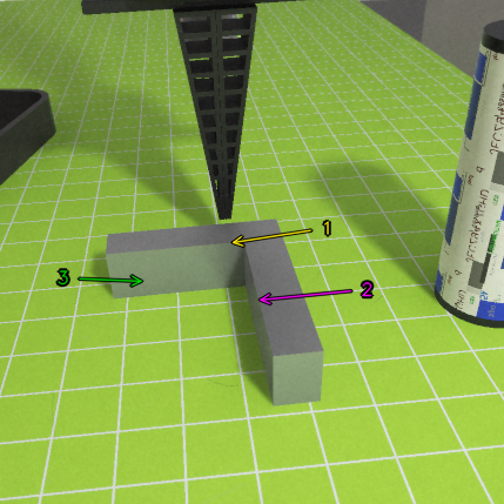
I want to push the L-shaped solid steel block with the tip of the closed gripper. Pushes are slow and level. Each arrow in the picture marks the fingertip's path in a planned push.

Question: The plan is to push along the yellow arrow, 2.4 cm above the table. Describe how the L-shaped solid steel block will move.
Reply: It slides, and turns counterclockwise by about 20° (seen from above).
